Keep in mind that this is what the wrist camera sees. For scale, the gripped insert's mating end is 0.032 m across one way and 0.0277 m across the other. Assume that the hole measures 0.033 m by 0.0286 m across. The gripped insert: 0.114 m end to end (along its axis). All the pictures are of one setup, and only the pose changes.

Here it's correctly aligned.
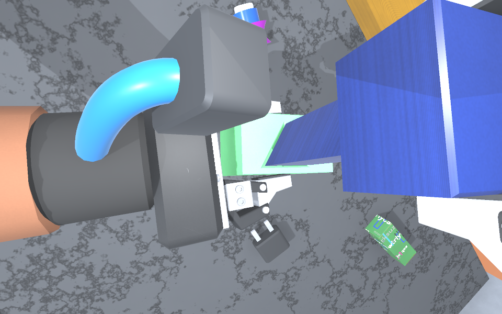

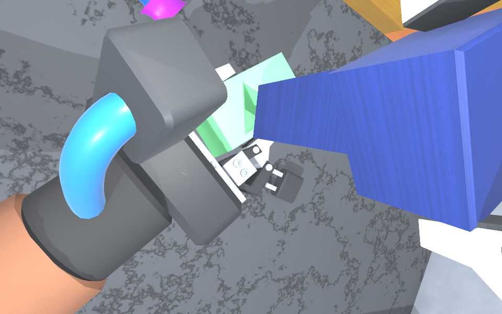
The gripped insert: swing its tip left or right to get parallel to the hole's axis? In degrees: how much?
right, 8.9°
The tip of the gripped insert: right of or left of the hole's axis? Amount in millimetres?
right, 3.3 mm
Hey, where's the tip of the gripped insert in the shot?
(268, 113)

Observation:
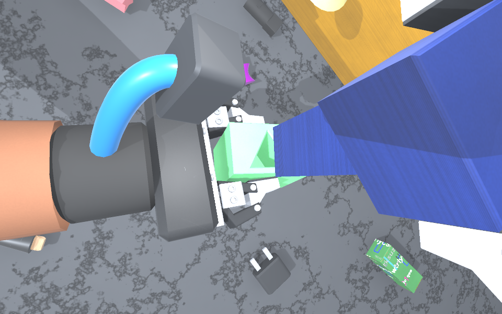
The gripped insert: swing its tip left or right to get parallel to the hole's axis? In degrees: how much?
right, 0.6°
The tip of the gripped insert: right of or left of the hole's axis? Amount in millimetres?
right, 0.4 mm
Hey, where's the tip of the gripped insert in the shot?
(287, 151)

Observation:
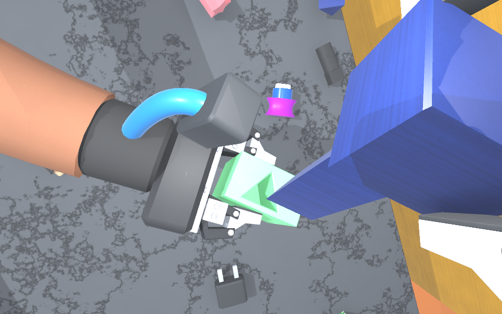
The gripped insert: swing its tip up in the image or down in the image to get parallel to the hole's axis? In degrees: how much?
up, 11.1°
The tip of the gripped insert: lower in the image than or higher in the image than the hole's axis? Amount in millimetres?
lower, 4.3 mm
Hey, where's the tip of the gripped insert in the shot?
(293, 196)

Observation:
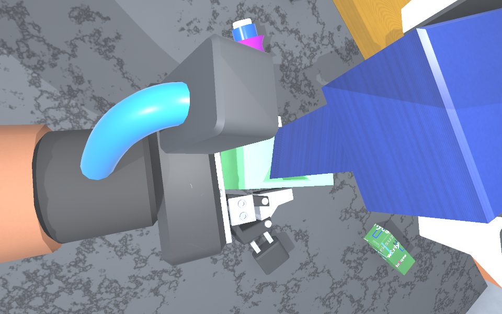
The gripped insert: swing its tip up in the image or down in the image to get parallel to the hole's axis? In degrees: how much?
0.0°
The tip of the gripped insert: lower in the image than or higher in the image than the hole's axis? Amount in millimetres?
higher, 5.9 mm
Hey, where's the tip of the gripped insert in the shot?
(285, 156)

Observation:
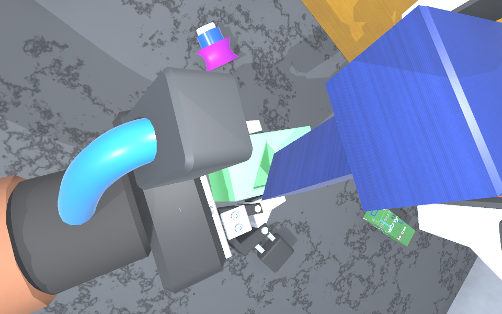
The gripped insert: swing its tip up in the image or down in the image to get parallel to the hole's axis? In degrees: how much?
up, 6.3°
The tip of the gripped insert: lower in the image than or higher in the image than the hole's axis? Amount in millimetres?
lower, 8.6 mm
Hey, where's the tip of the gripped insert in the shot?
(280, 181)

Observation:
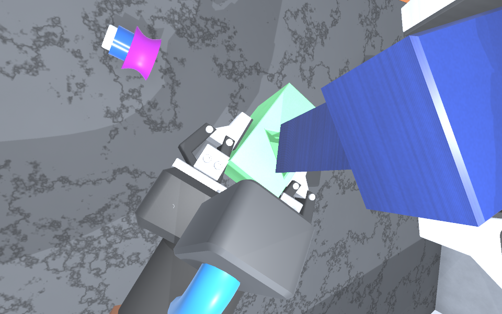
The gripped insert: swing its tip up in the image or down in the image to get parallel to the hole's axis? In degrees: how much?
up, 0.8°
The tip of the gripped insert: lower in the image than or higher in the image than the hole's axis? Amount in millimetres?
lower, 2.1 mm
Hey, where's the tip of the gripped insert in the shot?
(290, 150)
